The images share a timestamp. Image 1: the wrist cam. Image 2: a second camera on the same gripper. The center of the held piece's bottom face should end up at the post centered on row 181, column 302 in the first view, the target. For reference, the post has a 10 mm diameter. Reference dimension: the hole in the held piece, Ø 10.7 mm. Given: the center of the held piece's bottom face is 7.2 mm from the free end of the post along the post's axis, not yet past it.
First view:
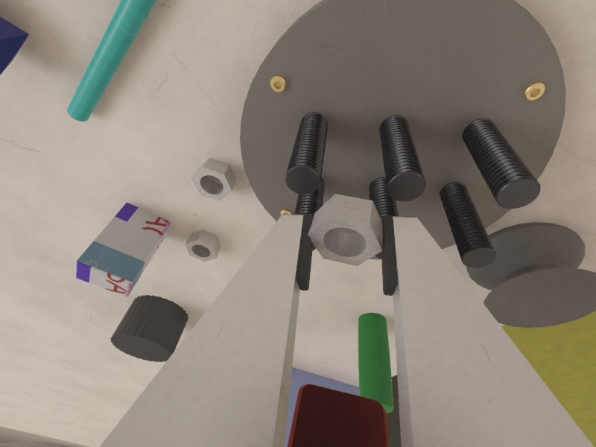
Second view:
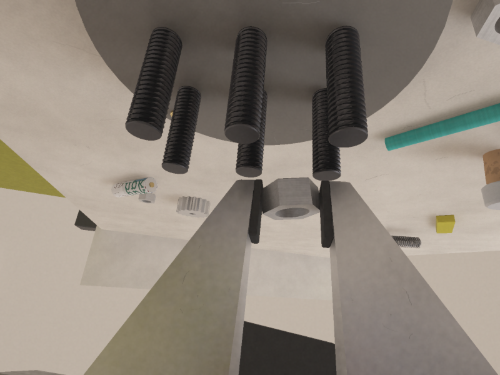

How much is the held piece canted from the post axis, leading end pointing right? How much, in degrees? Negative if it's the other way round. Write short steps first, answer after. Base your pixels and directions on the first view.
Leading end at (348, 219)
10 mm back along its center line: (343, 247)
If it were straight, that would be at (348, 247)
The difference has a component of 4.9 px left
At about 4.17 px/mm, that's 4.9 / 4.17 = 1.2 mm
Its rear end leans asin(1.2 / 10) = 7° that way, so its leading end points right
Answer: 7

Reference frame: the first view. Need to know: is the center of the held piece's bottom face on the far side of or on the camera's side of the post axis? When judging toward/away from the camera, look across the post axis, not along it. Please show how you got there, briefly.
The first view: leading end at (348, 219), post at (302, 181)
The second view: leading end at (289, 187), post at (326, 176)
Let g be the gap along the axis, d the offset away from the first view's camera, and s the offset to the right in the first view
s ≈ 13.5 mm
In the first view it looks 7.3 mm out along the axis: 0.59 g + 0.8 d - 0.11 s = 7.3
In the second view it looks 3.3 mm out along the axis: 0.92 g - 0.37 d - 0.1 s = 3.3
Solving: g = 7.3 mm, d = 5.6 mm
Answer: far side

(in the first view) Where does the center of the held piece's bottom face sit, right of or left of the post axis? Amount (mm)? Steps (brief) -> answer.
Leading end at (348, 219), post at (302, 181)
Gap along the axis ≈ 7.2 mm
Pushed straight on, it lands at (349, 202)
Its miss has a component of 48.6 px right
Scale that way ≈ 3.61 px/mm
Offset = 48.6 / 3.61 = 13.5 mm
Answer: right, 13.5 mm

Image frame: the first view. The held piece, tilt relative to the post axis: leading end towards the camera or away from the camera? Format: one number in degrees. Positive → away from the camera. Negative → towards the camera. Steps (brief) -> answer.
If it were straight, the held piece would be seen about 42° from end-on
It's seen about 44° from end-on
Its rear end leans 44 - 42 = 2° away from the camera, so its leading end points towards the camera
Answer: -2

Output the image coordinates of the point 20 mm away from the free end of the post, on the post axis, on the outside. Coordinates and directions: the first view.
(291, 232)

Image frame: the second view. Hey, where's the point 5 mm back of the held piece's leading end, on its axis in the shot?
(291, 202)

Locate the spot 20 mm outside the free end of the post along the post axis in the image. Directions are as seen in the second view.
(328, 233)

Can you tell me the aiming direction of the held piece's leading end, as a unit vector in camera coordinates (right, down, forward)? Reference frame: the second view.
[-0.04, -0.93, 0.38]

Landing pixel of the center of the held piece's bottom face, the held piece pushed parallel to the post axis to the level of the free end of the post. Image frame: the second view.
(290, 167)
